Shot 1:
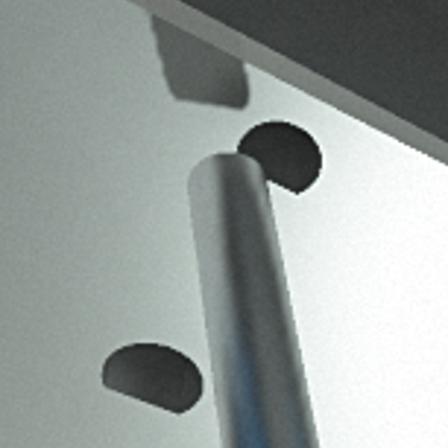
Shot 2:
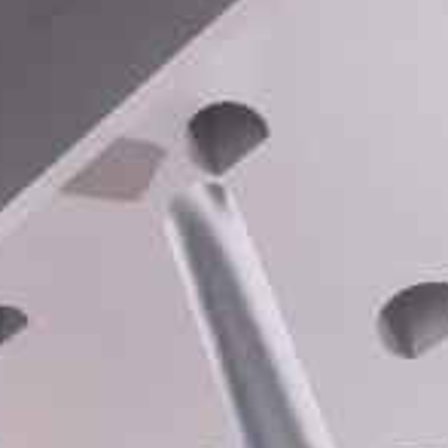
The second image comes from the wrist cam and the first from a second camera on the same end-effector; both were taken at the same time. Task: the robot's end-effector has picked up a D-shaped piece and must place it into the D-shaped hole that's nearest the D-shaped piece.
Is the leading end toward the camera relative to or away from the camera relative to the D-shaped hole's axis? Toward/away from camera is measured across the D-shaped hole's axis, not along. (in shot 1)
Toward

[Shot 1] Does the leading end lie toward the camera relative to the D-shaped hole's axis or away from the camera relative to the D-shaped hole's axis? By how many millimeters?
Toward, 0.8 mm

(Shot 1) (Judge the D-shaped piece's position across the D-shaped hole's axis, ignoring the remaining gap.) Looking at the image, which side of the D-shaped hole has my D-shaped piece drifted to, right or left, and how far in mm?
Left, 4.7 mm

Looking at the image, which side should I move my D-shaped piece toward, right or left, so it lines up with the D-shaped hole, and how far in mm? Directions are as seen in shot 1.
Right, 4.7 mm

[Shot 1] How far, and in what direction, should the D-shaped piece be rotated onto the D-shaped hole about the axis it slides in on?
27.8 degrees clockwise

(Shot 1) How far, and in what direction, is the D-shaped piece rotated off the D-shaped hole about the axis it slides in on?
27.8 degrees counterclockwise

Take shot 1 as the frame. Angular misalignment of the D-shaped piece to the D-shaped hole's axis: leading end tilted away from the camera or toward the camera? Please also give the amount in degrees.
Toward, 3.5 deg

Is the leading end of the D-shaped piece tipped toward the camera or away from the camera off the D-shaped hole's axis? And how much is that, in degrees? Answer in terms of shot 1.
Toward, 3.5 deg

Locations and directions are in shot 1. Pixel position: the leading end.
(227, 185)

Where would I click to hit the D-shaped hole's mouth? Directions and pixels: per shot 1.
(279, 160)

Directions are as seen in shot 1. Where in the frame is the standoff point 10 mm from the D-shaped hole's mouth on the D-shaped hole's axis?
(273, 216)

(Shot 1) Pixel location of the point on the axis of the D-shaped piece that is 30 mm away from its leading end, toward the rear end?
(265, 417)

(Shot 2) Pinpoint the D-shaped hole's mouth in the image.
(226, 139)

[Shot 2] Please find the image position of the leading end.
(202, 218)

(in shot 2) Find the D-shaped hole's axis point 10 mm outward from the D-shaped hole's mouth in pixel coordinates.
(233, 204)

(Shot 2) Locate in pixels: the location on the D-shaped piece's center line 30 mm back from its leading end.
(270, 402)

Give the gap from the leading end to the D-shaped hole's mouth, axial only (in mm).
7.4 mm

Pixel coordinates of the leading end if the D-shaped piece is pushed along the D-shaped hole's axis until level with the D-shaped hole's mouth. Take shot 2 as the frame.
(198, 171)

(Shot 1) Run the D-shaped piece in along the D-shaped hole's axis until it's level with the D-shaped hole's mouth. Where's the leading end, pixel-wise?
(233, 145)

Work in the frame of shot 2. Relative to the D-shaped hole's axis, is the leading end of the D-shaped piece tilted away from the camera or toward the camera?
Away

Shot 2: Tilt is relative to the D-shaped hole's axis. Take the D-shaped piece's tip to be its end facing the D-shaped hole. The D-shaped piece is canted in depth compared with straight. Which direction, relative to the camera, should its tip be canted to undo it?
Toward the camera
